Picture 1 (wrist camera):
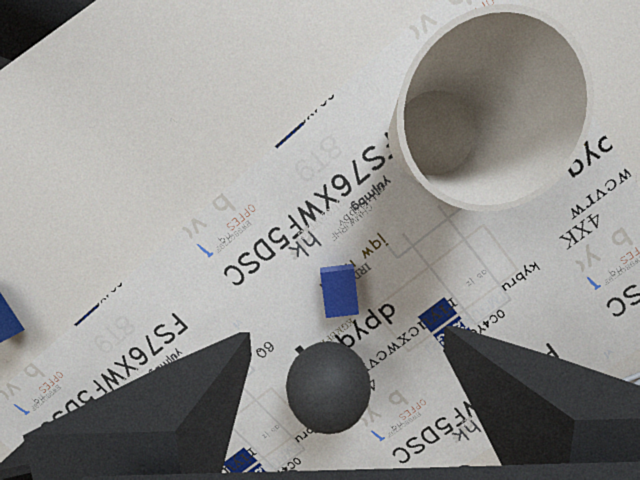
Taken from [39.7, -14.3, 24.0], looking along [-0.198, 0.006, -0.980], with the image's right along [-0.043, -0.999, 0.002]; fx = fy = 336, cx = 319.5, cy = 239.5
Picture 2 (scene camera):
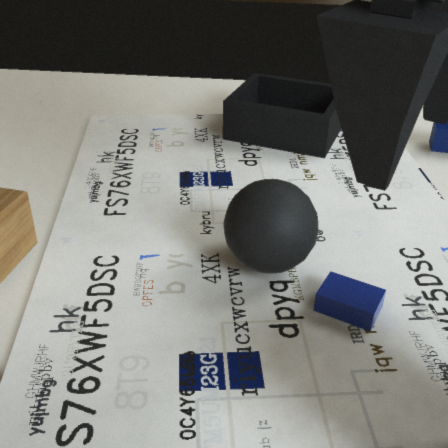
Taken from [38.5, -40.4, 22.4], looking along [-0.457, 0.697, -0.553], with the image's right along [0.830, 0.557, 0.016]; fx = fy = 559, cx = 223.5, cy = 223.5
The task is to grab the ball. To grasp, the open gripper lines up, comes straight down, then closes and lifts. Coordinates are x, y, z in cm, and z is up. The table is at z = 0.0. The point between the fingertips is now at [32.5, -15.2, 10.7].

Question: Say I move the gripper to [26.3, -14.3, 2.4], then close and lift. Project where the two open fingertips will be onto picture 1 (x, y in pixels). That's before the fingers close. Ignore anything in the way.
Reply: [268, 365] and [385, 362]

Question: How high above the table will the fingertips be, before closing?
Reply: 2.4 cm

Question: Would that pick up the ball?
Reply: Yes.

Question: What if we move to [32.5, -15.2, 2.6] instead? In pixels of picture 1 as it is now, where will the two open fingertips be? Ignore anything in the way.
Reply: [275, 283] and [399, 279]

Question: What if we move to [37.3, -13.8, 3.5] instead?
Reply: [244, 214] and [380, 210]

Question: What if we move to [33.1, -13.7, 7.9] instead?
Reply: [229, 306] and [392, 301]

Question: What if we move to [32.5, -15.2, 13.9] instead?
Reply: [232, 390] and [477, 384]

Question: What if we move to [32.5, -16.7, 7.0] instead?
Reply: [291, 308] and [445, 303]

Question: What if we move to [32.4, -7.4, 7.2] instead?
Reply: [116, 318] and [272, 314]

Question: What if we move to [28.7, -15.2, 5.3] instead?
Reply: [273, 357] and [409, 353]
